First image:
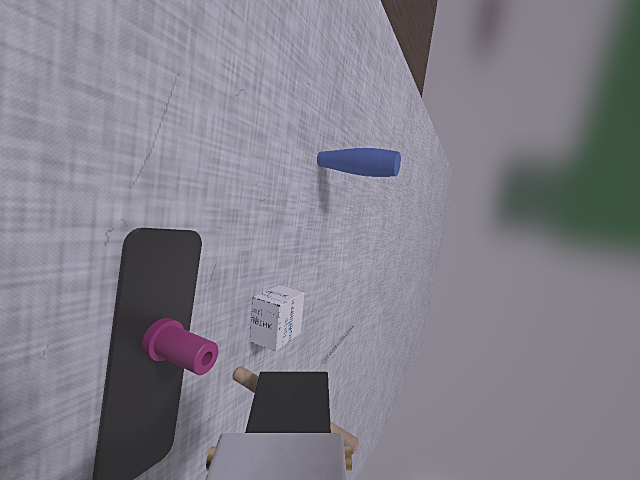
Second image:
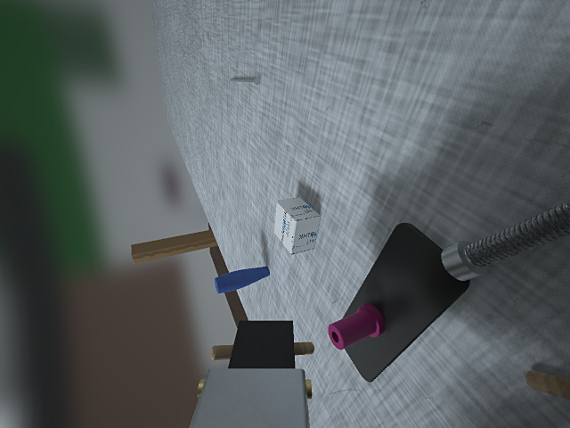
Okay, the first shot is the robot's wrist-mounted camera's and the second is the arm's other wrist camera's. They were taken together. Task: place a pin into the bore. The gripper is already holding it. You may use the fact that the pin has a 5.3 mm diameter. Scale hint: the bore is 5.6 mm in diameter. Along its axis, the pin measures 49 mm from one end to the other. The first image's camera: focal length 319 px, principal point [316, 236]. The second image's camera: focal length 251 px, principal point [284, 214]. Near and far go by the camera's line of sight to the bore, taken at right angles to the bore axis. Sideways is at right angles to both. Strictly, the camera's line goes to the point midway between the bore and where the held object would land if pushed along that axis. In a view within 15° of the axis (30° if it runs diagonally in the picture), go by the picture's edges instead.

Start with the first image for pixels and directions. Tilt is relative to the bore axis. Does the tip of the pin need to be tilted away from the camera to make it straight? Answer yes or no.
yes

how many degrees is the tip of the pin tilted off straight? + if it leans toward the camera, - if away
+19.5°

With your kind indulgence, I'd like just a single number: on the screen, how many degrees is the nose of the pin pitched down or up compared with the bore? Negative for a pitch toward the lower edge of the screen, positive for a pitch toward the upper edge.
+6.8°
